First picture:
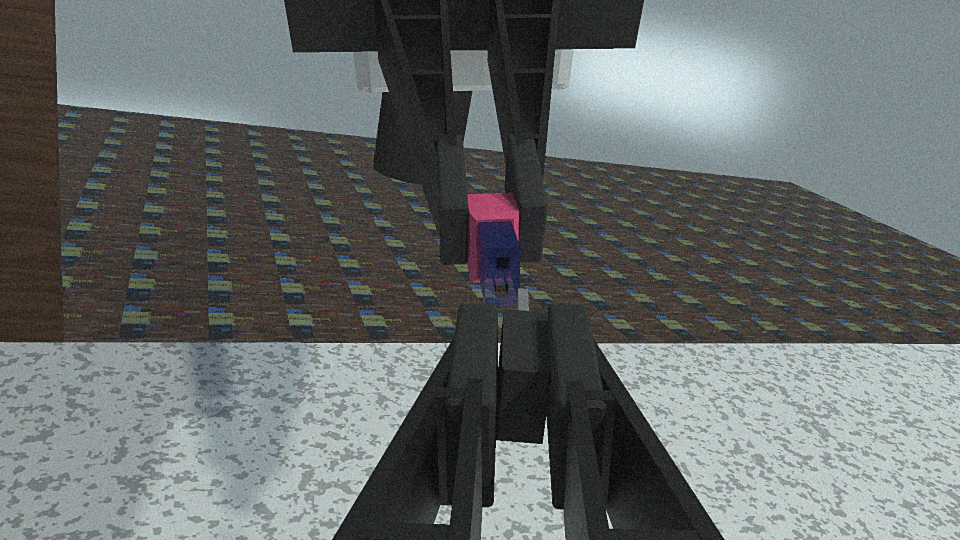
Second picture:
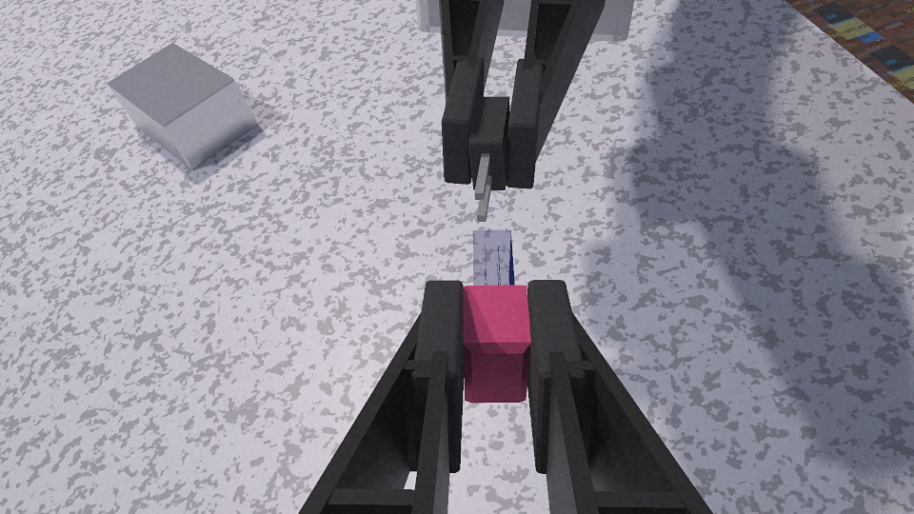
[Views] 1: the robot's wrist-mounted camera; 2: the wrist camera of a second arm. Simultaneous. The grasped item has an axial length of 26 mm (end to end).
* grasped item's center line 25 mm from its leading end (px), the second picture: [494, 123]
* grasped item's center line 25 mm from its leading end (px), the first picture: [522, 402]
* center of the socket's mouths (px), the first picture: [502, 277]
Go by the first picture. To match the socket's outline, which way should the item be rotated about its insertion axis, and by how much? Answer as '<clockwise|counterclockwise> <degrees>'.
counterclockwise 4.4
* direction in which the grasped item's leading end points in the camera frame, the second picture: [-0.14, 0.72, -0.69]
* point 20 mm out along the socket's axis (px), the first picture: [518, 338]
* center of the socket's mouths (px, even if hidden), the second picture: [491, 254]
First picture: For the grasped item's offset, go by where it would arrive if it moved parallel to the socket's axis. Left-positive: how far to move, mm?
1.6 mm
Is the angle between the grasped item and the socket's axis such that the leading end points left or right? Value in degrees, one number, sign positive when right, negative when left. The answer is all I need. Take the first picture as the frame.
7.3
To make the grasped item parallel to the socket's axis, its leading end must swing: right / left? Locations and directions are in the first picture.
left
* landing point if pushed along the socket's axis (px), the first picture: [511, 276]
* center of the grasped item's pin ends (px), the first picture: [521, 307]
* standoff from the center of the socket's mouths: 11.1 mm
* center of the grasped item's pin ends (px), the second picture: [480, 207]
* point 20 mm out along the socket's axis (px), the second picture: [488, 175]
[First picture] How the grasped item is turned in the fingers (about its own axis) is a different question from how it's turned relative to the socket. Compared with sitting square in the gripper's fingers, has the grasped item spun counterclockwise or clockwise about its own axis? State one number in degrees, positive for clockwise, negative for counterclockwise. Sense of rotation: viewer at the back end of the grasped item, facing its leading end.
4.4
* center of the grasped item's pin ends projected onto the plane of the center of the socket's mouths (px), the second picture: [481, 254]
